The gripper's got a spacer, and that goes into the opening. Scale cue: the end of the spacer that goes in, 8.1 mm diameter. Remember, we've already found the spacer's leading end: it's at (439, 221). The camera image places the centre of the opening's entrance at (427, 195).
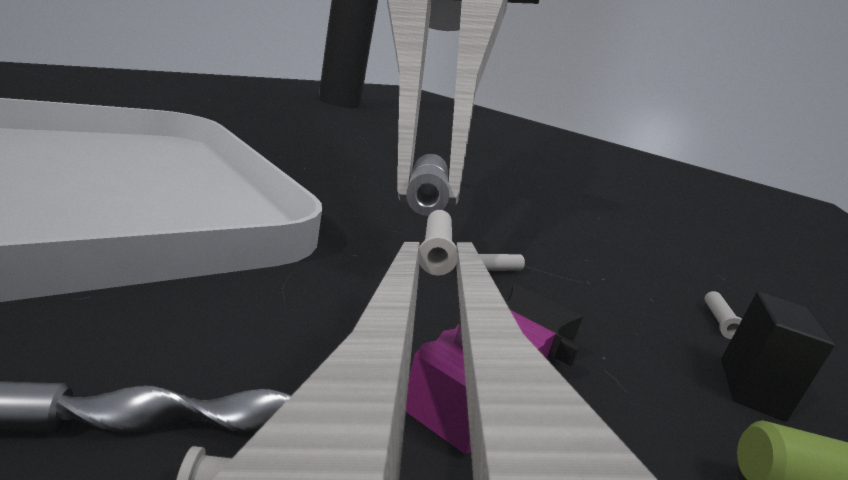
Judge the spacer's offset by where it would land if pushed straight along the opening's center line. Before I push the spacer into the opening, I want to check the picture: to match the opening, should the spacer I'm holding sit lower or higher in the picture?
higher
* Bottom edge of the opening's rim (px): (427, 205)
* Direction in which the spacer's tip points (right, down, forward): [0.03, -0.33, 0.94]
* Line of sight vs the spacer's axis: 17 degrees
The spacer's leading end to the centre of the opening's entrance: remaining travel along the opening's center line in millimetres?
Can't tell exactly from nearly end-on: probably 7 to 26 mm. A look from the side would settle it.
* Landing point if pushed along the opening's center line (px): (439, 207)
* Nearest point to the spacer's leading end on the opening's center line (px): (426, 207)
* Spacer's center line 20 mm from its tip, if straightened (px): (439, 240)
